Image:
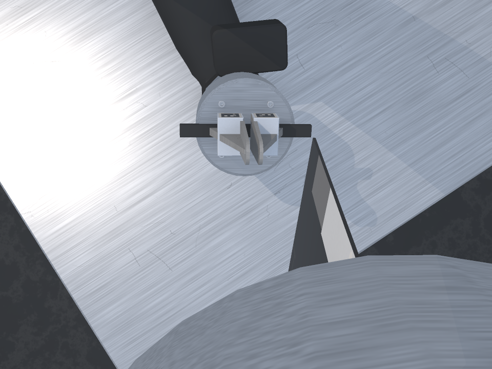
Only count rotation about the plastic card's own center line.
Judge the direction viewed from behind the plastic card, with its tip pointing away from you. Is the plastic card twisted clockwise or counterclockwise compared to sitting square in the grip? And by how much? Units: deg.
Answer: 14 degrees clockwise

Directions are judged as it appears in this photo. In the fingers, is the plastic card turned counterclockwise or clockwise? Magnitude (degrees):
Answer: 14 degrees clockwise
